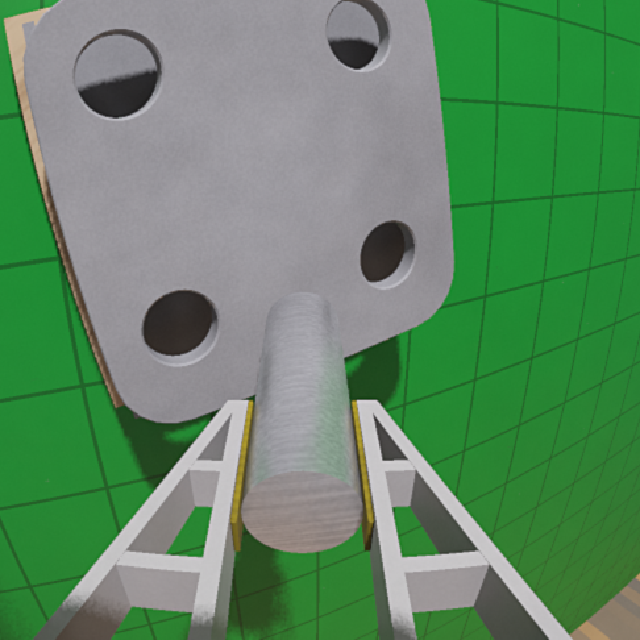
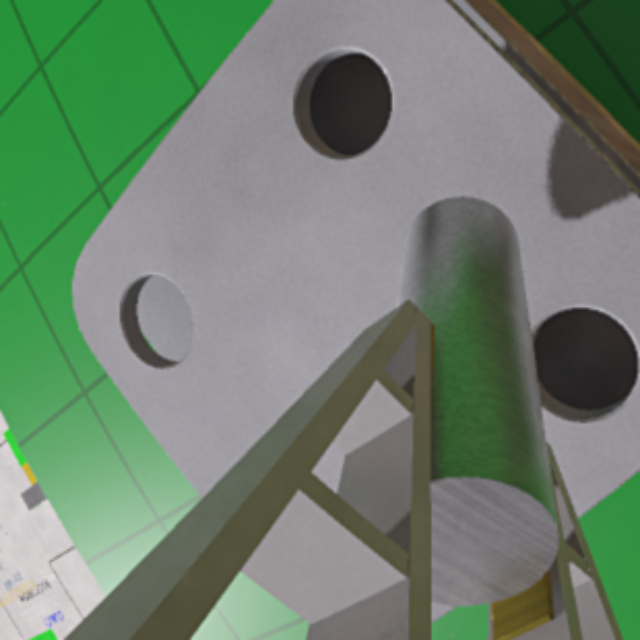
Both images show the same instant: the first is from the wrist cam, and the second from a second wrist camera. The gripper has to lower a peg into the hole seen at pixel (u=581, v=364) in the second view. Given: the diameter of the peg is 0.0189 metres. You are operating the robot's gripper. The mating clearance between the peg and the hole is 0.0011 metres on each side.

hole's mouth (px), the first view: (181, 329)
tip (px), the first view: (302, 325)
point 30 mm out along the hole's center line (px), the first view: (216, 378)
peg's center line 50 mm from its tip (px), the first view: (302, 449)
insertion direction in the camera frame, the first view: [-0.45, -0.27, 0.85]
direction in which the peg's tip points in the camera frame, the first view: [0.00, -0.36, 0.93]
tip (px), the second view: (462, 249)
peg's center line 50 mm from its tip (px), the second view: (462, 443)
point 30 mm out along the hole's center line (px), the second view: (543, 413)
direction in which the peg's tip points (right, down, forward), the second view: [0.00, -0.36, 0.93]
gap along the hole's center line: 15 mm
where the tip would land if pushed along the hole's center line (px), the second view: (489, 239)
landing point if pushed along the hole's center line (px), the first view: (277, 306)

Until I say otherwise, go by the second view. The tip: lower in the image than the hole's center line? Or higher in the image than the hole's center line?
higher

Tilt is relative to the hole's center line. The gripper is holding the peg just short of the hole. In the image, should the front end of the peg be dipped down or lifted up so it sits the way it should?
down

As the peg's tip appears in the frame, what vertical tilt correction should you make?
Tip tilted down

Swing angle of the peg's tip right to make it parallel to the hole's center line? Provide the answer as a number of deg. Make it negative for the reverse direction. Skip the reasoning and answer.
17

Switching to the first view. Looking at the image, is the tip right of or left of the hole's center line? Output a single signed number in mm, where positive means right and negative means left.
28

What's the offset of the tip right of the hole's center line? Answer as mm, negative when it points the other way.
28
